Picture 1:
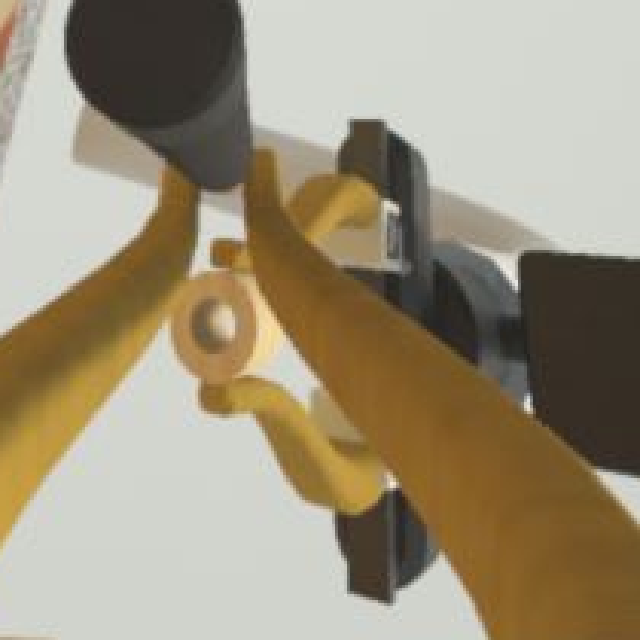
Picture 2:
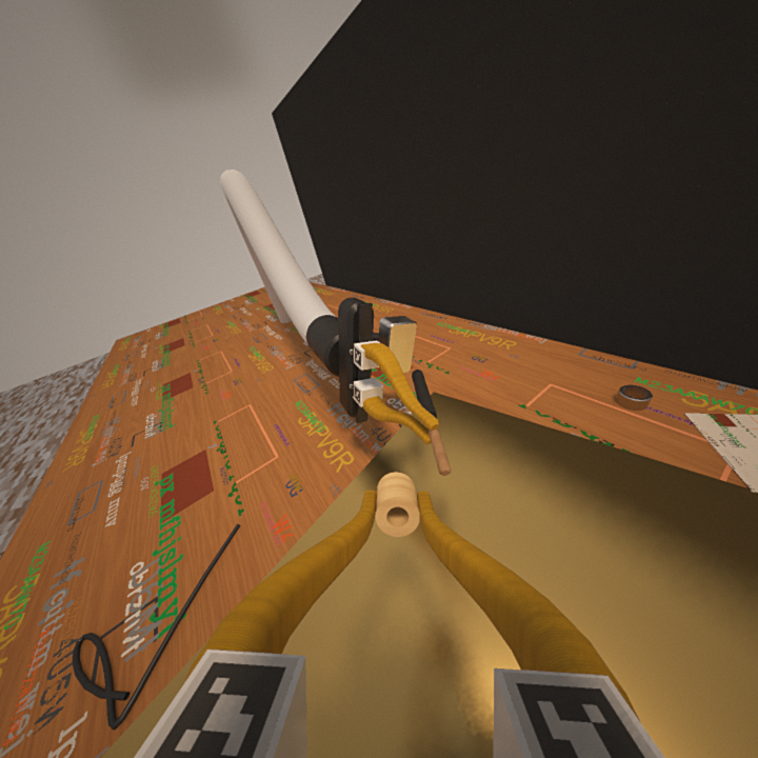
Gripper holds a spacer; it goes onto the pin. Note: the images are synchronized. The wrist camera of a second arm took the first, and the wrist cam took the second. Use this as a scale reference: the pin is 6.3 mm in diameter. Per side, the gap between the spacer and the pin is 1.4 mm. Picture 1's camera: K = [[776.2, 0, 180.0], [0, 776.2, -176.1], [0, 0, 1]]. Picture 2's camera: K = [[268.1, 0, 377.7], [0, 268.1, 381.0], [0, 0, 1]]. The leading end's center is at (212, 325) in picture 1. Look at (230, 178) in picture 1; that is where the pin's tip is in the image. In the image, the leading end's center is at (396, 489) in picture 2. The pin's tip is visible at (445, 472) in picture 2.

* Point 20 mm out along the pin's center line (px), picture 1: (233, 184)
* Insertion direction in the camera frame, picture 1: [-0.09, -0.47, -0.88]
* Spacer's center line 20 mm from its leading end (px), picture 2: (397, 517)
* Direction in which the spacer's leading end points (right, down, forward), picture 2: [0.03, -0.16, 0.99]
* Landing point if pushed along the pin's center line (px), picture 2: (395, 476)
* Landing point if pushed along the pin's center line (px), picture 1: (209, 329)

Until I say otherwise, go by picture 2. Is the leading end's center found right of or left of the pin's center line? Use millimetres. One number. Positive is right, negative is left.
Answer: -25.2

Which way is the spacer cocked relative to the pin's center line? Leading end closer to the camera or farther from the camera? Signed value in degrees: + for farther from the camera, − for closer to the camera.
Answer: 16

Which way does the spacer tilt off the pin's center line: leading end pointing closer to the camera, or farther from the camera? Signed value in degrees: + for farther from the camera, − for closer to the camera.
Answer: 16

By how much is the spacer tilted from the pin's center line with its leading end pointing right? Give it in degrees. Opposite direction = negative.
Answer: -2
